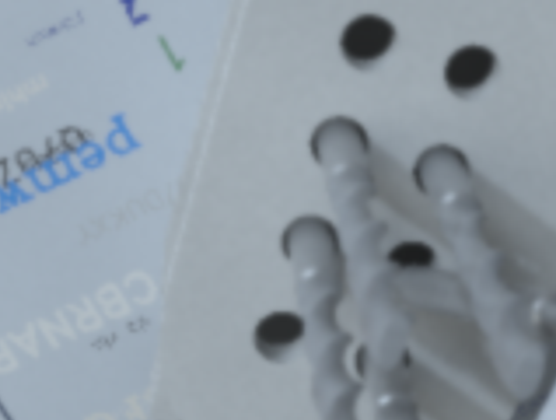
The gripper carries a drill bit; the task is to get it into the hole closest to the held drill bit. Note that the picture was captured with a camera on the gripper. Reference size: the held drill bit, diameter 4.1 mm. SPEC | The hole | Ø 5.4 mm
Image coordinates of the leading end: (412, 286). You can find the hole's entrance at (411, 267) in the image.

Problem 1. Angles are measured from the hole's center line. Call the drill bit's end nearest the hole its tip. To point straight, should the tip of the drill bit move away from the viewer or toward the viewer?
toward
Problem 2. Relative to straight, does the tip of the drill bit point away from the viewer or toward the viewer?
away
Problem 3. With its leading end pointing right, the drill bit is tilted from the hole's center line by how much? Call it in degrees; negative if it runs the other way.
-20.3
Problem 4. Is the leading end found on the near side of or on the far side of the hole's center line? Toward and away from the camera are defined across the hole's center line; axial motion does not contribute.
far side
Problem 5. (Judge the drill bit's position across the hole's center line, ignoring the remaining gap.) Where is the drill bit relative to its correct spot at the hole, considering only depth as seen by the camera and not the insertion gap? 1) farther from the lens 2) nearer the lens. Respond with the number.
1
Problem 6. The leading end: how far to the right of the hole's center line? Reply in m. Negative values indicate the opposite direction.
-0.001
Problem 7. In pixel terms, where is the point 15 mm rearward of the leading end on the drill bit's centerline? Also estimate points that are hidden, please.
(478, 300)
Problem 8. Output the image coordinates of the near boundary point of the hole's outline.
(403, 242)
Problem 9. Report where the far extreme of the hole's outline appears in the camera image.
(419, 292)
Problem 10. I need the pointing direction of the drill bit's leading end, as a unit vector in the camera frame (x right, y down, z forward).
[-0.52, -0.09, 0.85]
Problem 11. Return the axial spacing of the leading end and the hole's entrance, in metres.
0.002
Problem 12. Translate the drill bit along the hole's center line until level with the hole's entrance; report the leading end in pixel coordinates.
(409, 279)
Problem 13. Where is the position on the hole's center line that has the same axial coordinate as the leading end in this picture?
(414, 274)
